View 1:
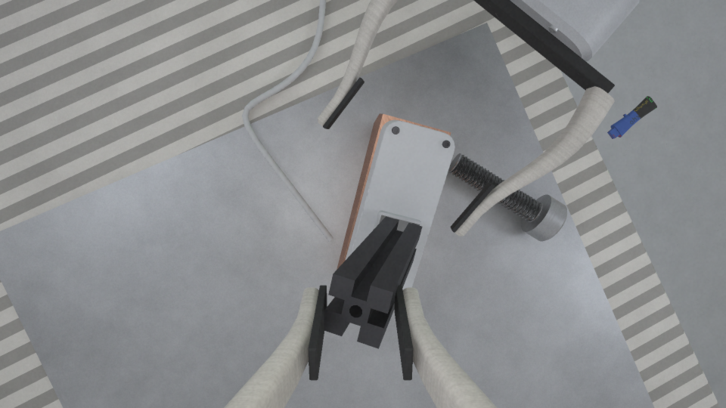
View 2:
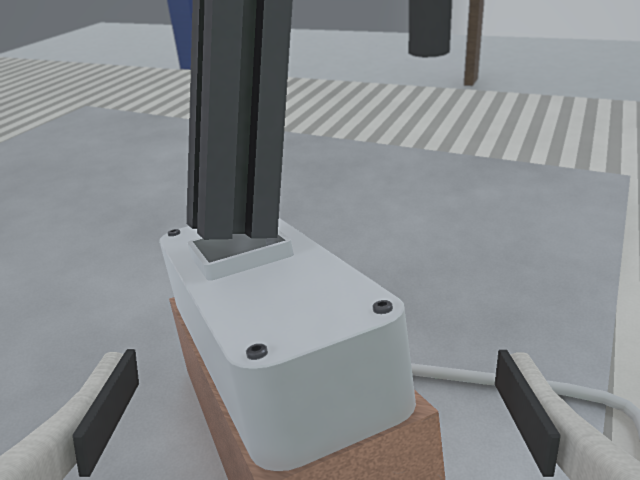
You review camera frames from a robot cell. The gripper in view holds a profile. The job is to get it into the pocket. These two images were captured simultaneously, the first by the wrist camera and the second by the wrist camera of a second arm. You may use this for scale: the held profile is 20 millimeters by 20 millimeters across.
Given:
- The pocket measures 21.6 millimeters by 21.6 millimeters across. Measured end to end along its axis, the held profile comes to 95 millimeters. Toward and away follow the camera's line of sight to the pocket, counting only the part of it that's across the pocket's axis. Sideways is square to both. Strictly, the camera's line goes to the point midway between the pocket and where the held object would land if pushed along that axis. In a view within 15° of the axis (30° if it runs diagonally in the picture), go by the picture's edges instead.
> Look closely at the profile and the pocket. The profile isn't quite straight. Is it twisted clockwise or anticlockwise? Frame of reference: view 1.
anticlockwise
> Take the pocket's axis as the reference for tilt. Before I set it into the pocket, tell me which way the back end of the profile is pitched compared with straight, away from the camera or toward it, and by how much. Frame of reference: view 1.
Toward the camera by 8°
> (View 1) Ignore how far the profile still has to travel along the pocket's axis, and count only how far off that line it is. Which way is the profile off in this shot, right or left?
It's off to the right.
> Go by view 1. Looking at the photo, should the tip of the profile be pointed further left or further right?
It should be pointed further left.
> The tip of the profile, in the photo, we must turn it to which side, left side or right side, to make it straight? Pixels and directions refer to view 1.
left
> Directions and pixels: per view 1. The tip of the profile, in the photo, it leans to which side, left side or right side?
right
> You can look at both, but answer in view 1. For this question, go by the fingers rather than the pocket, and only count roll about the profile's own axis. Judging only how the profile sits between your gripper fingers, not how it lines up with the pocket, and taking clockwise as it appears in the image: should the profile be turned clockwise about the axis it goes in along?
No
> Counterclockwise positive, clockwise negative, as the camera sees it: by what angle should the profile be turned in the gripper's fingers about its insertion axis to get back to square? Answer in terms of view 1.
13°
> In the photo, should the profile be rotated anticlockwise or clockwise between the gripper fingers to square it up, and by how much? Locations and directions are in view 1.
It should be rotated 13° anticlockwise between the fingers.
